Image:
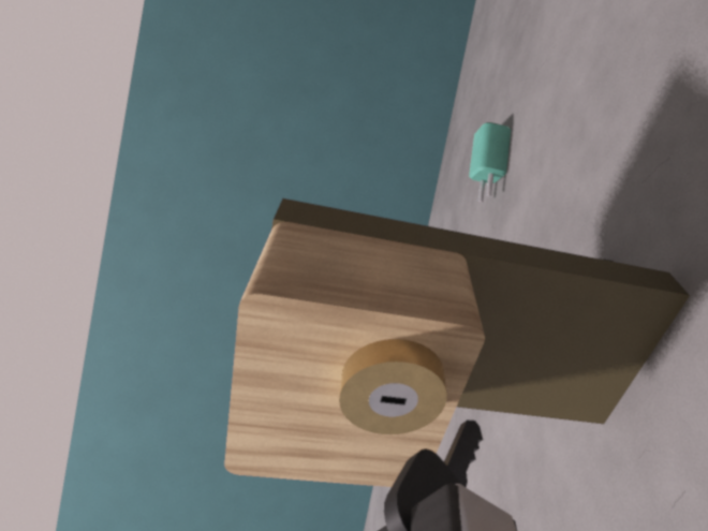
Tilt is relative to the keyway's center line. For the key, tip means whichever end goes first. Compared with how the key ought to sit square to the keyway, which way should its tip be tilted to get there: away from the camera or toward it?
Toward it

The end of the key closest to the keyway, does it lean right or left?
It leans right.

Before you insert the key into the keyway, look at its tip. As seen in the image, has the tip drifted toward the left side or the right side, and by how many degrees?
The right side, 19.7 degrees

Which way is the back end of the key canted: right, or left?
It's canted left.

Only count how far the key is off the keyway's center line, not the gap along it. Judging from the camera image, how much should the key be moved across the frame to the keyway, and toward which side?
19.5 mm toward the left

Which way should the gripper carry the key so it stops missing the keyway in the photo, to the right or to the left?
It should carry it to the left.

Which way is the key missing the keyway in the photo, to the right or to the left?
It's missing it to the right.

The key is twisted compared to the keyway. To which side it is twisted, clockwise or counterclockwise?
Clockwise

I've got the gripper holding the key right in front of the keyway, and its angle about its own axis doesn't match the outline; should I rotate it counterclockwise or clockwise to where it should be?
Rotate it 29.8° counterclockwise.

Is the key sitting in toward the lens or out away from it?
out

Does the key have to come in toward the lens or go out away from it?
in
